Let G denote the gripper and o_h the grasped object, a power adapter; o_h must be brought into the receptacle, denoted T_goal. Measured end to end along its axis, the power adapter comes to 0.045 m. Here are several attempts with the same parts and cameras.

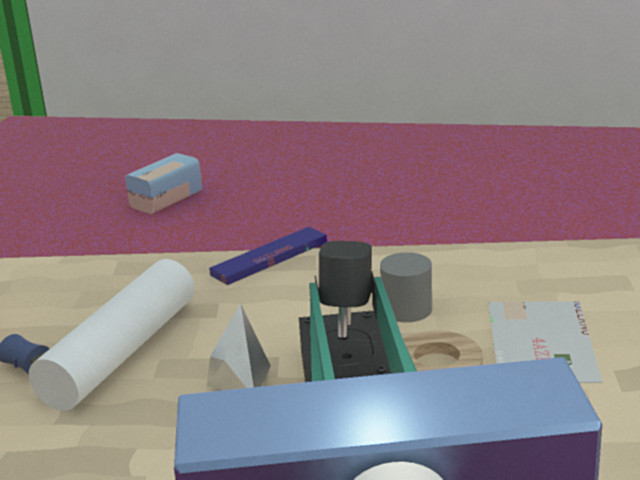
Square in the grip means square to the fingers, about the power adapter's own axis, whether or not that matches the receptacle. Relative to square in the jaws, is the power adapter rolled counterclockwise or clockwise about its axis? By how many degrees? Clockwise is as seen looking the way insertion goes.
13° clockwise

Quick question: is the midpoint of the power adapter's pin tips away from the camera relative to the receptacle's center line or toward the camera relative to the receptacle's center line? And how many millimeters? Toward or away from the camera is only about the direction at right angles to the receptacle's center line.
2.2 mm toward

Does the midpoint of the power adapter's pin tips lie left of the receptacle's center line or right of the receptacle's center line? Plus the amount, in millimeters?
0.3 mm right

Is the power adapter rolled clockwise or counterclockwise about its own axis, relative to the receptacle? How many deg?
13° clockwise

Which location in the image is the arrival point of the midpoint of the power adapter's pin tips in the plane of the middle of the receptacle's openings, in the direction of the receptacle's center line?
[345, 348]

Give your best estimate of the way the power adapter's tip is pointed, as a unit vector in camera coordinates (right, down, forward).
[0.00, 0.97, 0.25]

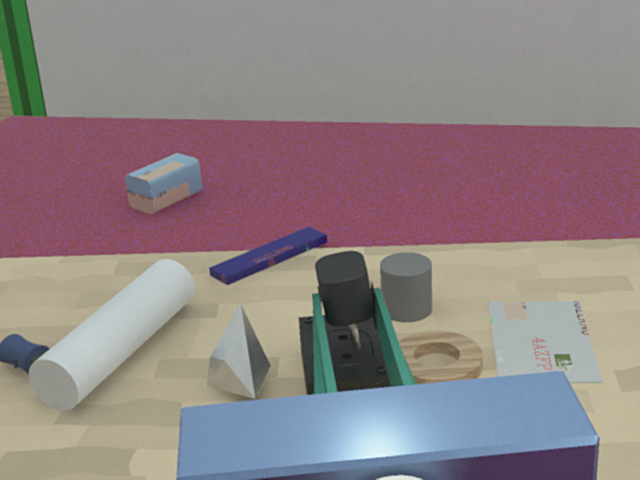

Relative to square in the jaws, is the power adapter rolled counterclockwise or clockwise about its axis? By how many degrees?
0°

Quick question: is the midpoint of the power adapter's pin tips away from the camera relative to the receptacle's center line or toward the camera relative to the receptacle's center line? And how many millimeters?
3.4 mm away

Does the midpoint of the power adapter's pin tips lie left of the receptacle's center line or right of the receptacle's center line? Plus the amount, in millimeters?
5.5 mm right

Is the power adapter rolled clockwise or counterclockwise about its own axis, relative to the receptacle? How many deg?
0°

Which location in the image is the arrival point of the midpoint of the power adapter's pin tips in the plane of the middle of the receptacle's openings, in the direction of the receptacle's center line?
[355, 342]

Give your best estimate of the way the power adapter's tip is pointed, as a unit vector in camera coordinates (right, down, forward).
[0.18, 0.88, 0.43]
